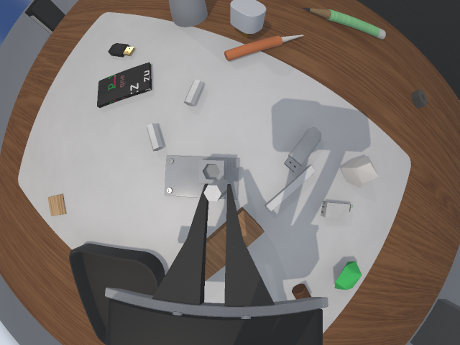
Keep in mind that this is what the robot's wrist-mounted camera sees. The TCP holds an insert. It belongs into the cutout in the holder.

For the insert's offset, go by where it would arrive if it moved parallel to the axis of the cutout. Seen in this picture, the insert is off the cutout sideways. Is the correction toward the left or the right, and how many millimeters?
Toward the left, 9.2 mm

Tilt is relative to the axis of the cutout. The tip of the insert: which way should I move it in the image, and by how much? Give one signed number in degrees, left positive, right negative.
13°

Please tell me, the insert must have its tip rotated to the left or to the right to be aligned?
To the left.

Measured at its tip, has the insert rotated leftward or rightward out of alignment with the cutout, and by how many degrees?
Rightward, 13°

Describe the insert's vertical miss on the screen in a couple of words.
Too far down

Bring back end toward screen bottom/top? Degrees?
Toward screen top, 8°
